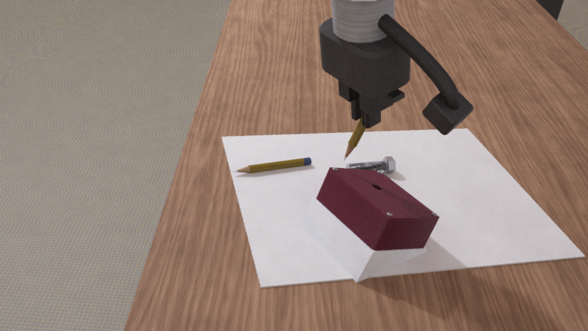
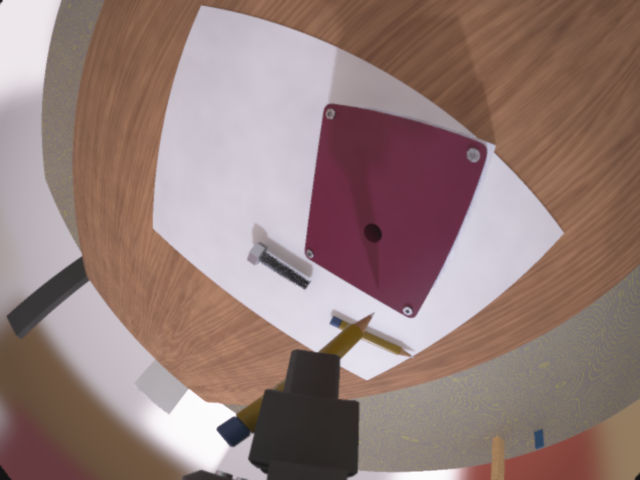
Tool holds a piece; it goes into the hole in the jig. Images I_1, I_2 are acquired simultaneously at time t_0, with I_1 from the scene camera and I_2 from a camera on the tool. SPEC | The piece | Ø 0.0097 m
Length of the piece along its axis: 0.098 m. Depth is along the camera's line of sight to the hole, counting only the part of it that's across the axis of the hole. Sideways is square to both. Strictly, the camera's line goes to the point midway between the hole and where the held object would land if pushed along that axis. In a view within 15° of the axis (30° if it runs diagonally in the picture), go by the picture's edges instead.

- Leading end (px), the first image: [343, 160]
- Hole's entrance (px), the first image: [376, 187]
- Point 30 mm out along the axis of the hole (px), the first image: [388, 161]
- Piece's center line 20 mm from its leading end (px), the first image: [352, 144]
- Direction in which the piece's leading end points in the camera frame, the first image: [-0.42, 0.85, 0.33]
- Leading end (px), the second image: [374, 312]
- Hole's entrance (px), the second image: [372, 233]
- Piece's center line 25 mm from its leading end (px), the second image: [348, 338]
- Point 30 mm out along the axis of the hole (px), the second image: [339, 257]
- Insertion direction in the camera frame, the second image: [0.61, -0.34, 0.72]
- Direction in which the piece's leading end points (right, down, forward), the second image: [0.64, -0.28, 0.71]
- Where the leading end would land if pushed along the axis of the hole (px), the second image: [380, 305]
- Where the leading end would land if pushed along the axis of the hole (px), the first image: [341, 167]

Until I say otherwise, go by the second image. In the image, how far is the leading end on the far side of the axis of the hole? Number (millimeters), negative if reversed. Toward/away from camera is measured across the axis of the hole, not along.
32.0

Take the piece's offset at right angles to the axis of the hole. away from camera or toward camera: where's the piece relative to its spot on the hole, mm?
away from camera, 32.0 mm

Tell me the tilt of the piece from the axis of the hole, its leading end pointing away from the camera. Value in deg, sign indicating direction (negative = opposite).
1

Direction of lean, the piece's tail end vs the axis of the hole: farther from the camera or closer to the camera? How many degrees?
1° closer

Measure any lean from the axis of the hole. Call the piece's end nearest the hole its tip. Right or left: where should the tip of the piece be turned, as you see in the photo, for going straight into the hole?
left

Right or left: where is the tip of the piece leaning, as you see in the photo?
right
